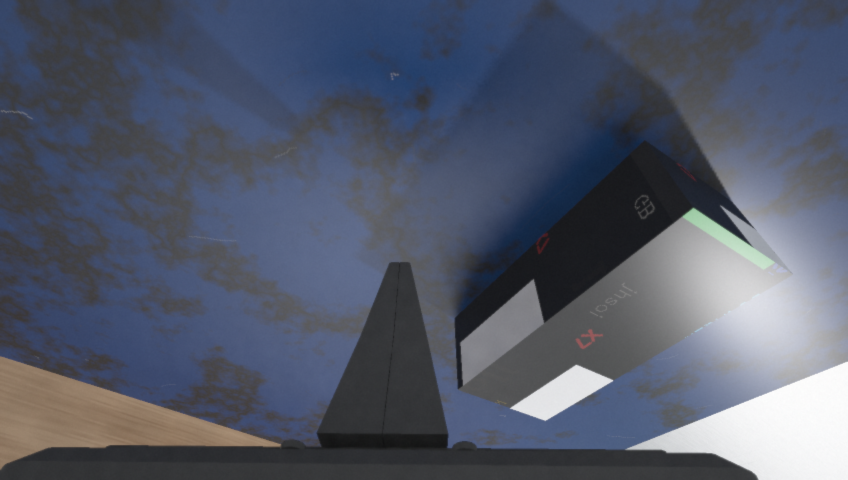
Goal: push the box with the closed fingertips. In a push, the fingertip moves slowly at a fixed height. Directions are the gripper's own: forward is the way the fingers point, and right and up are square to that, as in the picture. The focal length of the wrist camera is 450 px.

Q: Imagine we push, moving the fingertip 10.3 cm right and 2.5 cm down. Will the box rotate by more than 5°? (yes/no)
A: yes
